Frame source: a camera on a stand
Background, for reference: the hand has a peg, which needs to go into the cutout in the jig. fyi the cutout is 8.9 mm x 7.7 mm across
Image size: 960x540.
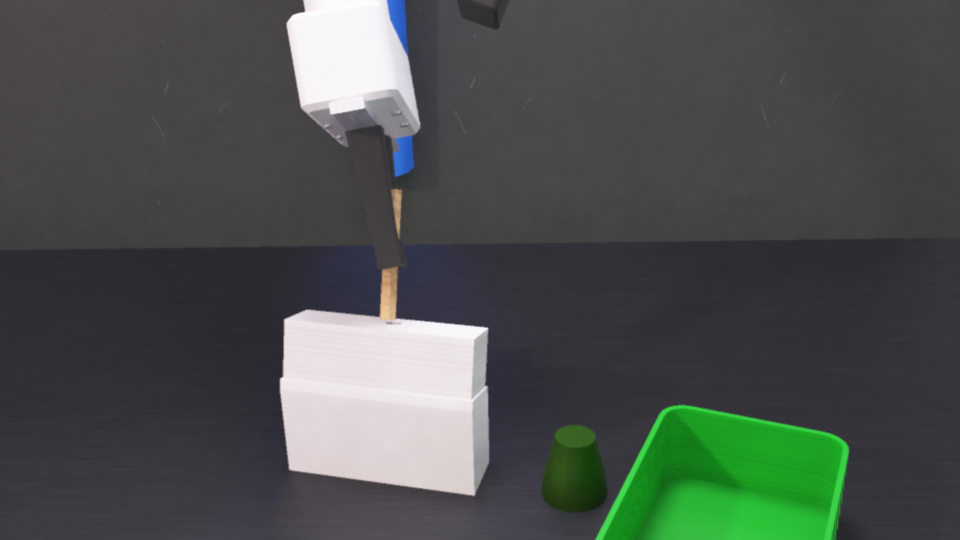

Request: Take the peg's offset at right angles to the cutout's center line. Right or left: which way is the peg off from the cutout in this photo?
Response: It's off to the left.
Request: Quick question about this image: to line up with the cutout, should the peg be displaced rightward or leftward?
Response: It should be displaced rightward.
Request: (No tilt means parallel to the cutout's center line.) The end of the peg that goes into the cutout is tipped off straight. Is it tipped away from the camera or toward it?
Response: toward
